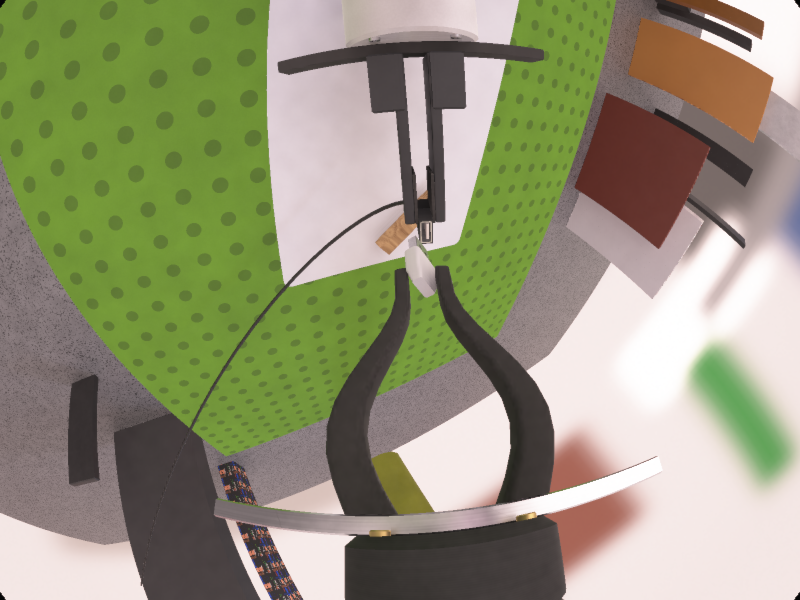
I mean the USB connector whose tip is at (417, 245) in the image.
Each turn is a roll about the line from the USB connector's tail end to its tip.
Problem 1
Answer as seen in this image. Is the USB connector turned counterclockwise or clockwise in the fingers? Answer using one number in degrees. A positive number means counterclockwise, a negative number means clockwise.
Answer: 28

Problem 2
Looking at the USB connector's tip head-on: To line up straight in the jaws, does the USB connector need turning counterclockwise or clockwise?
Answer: counterclockwise

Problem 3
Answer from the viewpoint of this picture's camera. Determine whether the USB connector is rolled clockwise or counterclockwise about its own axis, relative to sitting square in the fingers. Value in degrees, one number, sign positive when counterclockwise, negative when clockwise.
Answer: 28

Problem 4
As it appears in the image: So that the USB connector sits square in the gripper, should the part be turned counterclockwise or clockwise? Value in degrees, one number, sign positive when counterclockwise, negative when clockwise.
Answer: -28
